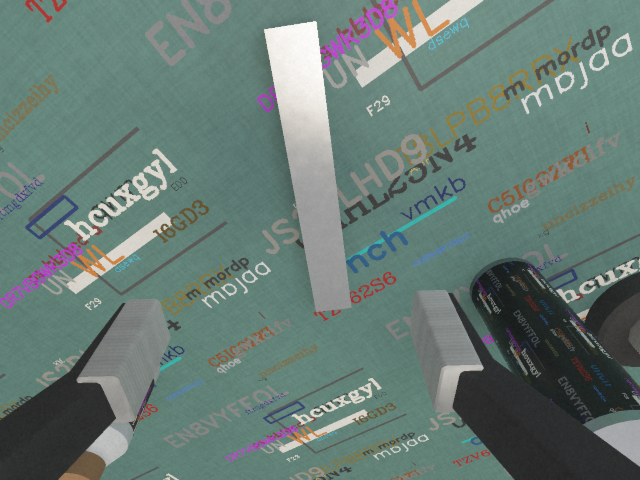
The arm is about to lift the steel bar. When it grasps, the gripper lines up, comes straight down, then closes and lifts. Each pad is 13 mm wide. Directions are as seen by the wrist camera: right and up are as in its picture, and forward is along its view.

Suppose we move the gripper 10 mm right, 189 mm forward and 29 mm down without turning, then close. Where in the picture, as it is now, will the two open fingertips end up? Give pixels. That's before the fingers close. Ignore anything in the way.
(274, 307) and (367, 304)

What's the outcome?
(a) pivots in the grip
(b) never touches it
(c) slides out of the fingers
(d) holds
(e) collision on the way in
a
